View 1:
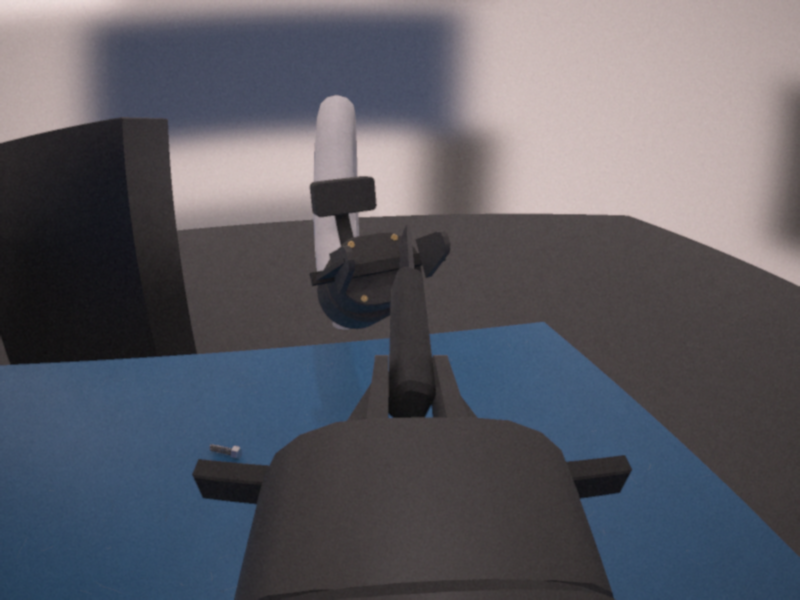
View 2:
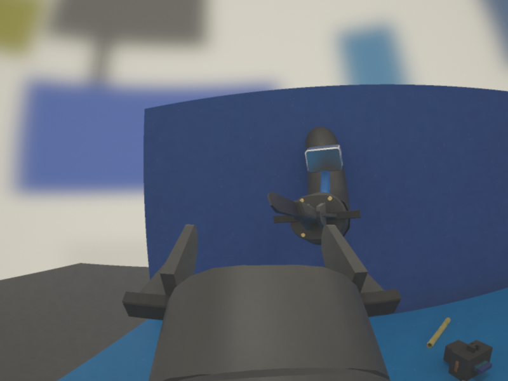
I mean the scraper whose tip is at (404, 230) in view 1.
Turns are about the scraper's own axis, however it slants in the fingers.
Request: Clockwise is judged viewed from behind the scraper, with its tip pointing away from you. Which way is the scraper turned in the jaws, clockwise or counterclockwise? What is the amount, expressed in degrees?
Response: 18° clockwise
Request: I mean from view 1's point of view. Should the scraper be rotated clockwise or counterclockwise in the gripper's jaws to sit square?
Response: counterclockwise
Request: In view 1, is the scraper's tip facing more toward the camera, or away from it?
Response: away
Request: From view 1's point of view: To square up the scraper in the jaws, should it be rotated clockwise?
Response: no
